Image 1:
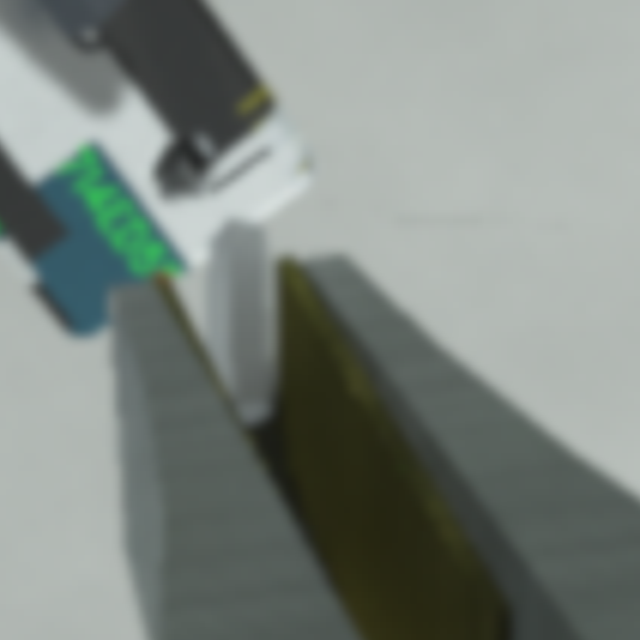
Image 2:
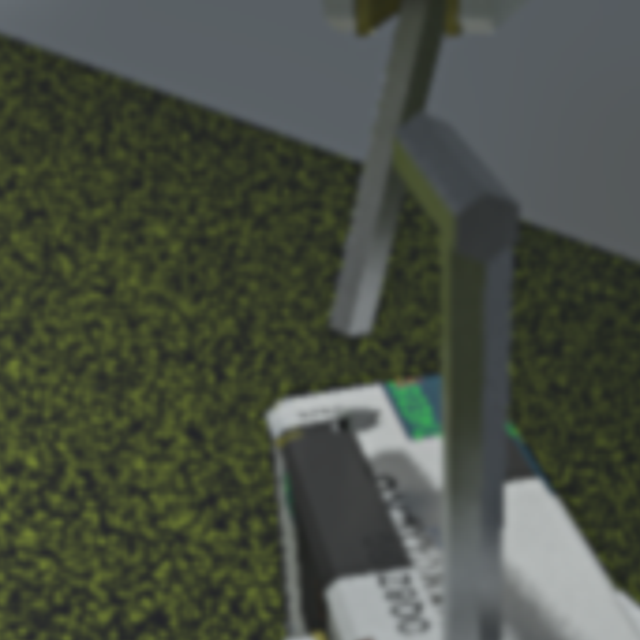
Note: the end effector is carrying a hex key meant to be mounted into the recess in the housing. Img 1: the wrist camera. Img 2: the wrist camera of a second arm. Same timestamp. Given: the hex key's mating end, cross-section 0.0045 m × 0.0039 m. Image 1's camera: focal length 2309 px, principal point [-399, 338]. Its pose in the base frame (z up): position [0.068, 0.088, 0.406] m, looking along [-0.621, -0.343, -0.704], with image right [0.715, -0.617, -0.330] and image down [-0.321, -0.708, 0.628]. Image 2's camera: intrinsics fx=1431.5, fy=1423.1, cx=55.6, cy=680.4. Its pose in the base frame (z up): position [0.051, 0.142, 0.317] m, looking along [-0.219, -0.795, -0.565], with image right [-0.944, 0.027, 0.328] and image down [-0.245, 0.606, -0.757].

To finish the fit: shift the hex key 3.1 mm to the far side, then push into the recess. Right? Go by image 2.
No. That move goes the wrong way. Swing the hex key's rear end 13 deg left and 13 deg to the far side, pivoting on its tip. Roll it 15 deg counterclockwise, as seen from its rear end. Shift the hex key 3.1 mm to the near side. Then guide it straight in.
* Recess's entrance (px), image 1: [182, 168]
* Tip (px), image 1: [239, 245]
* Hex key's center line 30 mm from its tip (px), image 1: [243, 385]
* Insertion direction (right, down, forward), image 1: [-0.05, -0.40, 0.92]
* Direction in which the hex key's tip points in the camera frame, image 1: [0.25, -0.31, 0.92]
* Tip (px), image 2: [350, 323]
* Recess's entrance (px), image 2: [357, 419]
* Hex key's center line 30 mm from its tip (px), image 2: [420, 27]
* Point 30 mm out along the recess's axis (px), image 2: [345, 117]
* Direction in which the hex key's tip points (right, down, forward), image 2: [-0.03, 0.62, 0.78]
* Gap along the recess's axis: 9.0 mm
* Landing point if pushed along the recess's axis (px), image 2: [353, 405]
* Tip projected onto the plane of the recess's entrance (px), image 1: [202, 201]
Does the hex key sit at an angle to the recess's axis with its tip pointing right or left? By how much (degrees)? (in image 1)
Right, 17 deg
